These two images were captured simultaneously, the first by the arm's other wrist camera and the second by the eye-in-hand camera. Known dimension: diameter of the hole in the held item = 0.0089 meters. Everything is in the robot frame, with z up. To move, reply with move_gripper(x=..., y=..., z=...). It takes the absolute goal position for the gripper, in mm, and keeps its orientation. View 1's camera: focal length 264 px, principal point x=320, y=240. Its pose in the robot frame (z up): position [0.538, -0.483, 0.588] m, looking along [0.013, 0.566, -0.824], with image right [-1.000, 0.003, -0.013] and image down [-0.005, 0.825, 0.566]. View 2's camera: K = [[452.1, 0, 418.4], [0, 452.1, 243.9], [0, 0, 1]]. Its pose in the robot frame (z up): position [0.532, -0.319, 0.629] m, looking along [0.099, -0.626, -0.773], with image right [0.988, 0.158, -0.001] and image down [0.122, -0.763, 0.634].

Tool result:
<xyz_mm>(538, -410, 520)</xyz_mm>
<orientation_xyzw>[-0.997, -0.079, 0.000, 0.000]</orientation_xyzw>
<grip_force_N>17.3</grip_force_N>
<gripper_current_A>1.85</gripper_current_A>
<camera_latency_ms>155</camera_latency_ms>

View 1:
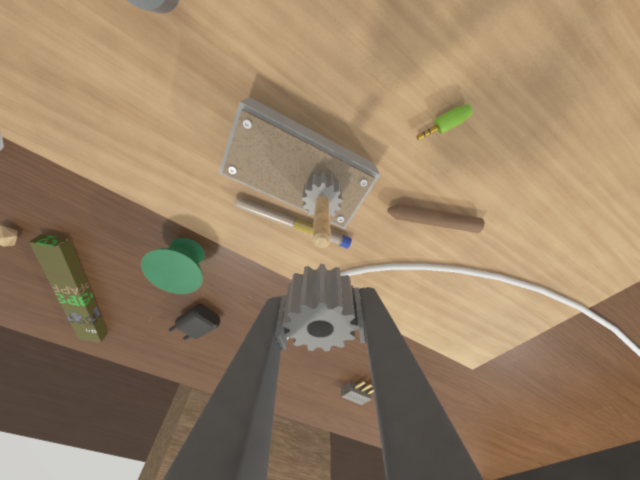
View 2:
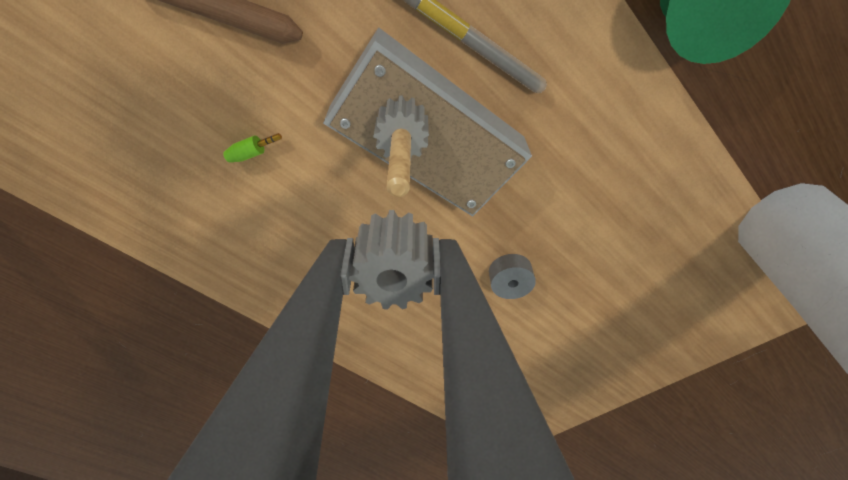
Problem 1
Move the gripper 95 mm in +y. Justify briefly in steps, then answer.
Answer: Now at (538, -410, 520)
Move by (0, 95, 0)
x: 538 + 0 = 538
y: -410 + 95 = -315
z: 520 + 0 = 520
Answer: move_gripper(x=538, y=-315, z=520)

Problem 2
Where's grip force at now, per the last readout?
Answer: 17.3 N
